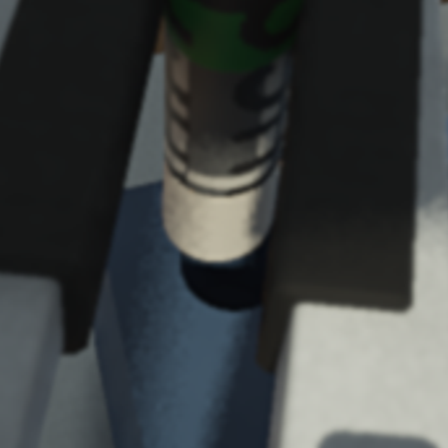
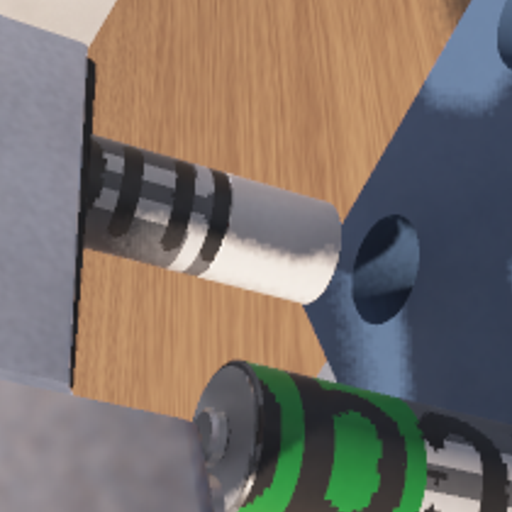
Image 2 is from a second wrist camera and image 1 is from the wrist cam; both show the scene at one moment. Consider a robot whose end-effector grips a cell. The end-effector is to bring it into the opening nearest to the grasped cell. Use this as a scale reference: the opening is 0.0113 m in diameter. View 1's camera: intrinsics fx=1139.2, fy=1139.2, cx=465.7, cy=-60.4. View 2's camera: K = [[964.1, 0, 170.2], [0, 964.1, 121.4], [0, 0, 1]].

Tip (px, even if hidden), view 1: (218, 213)
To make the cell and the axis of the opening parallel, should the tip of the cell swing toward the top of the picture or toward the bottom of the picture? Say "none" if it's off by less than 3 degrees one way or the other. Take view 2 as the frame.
none
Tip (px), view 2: (317, 252)
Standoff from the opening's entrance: 6.1 mm
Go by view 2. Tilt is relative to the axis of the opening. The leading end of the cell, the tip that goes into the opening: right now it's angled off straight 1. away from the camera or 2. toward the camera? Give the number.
2
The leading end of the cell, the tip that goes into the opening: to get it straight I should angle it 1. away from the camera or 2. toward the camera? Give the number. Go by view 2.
1
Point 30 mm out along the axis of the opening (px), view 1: (265, 96)
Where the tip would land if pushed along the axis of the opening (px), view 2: (367, 267)
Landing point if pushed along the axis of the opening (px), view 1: (213, 241)
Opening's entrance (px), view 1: (235, 259)
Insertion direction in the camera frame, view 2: [0.90, 0.29, 0.32]
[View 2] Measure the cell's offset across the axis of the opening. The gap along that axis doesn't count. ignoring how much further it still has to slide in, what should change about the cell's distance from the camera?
make it closer
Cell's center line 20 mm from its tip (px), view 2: (133, 203)
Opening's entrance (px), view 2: (383, 268)
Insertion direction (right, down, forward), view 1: [-0.23, 0.65, 0.72]
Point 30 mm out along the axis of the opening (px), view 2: (107, 188)
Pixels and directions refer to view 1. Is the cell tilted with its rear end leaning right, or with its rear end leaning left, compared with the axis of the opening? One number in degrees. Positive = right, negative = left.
-2.0
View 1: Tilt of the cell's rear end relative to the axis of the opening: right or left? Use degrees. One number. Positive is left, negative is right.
2.0
